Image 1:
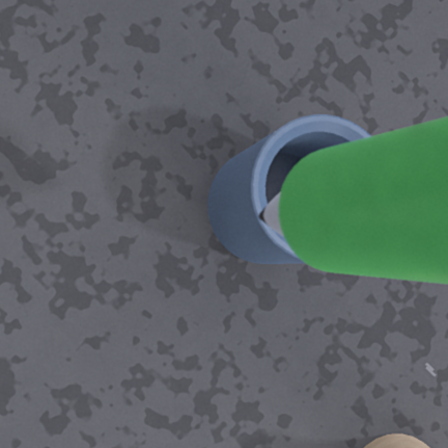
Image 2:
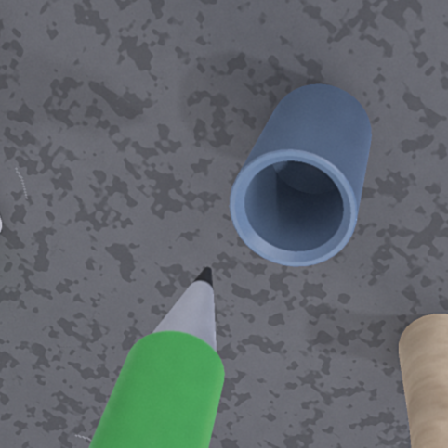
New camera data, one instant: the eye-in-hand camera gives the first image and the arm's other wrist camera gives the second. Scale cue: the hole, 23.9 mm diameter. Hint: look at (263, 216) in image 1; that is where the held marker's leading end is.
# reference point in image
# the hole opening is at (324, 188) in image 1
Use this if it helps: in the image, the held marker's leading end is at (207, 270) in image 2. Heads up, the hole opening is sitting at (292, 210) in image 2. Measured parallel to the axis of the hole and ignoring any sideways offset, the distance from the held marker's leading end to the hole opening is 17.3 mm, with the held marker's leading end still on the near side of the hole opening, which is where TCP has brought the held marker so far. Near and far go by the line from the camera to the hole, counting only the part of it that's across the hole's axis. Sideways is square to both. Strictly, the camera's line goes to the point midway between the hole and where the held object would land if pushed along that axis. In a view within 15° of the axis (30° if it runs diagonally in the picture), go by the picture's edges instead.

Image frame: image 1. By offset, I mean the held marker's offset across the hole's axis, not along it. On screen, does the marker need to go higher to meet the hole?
Yes
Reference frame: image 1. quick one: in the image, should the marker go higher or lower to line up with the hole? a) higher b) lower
a
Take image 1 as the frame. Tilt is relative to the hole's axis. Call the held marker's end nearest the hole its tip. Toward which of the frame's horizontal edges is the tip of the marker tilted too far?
Toward the top edge
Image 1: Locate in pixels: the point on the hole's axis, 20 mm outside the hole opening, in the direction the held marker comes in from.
(355, 179)
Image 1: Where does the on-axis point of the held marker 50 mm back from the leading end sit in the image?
(380, 206)
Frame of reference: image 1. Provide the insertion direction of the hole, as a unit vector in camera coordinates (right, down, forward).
[-0.23, 0.00, 0.97]
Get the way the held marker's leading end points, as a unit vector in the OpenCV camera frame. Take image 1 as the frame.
[-0.30, -0.03, 0.95]
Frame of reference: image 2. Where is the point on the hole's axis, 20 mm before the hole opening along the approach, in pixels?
(278, 250)
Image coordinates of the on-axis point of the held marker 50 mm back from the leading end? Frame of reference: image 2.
(156, 427)
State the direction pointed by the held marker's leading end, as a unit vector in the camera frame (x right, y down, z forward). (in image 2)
[0.03, -0.42, 0.91]
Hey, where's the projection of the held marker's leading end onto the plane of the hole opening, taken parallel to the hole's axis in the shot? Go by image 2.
(225, 235)
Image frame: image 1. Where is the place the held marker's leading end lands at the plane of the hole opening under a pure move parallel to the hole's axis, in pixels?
(244, 220)
